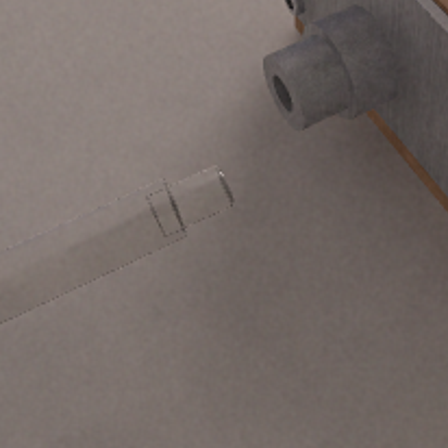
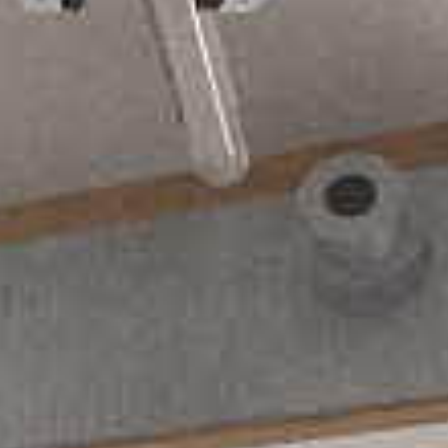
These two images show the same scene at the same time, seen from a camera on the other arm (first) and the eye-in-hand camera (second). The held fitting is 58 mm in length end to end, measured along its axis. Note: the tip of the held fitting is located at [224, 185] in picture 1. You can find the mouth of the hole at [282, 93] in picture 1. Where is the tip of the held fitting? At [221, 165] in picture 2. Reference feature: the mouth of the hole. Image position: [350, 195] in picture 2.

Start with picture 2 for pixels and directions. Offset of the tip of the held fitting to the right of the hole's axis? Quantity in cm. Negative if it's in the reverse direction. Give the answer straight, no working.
-1.43
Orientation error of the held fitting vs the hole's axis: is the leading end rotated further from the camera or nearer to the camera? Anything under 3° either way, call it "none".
none
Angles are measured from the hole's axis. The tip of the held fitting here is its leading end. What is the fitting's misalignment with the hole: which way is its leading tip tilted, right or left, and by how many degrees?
Left, 3 degrees
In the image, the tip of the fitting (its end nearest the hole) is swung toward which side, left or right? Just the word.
left
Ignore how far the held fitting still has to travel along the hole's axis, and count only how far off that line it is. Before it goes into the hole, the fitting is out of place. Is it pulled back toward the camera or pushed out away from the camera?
Pulled back
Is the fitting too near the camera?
Yes
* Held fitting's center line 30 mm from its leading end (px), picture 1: [28, 274]
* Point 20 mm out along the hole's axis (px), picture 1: [173, 143]
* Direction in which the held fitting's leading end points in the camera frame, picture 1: [0.88, -0.39, 0.28]
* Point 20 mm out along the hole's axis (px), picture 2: [329, 108]
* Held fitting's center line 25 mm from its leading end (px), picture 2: [186, 36]
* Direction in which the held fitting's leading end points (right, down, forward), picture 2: [0.30, 0.51, 0.81]
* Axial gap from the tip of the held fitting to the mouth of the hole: 1.74 cm
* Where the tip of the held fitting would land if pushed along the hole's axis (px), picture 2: [247, 236]
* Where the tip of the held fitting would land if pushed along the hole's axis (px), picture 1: [324, 136]
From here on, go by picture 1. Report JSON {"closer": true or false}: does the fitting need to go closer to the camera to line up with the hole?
{"closer": false}
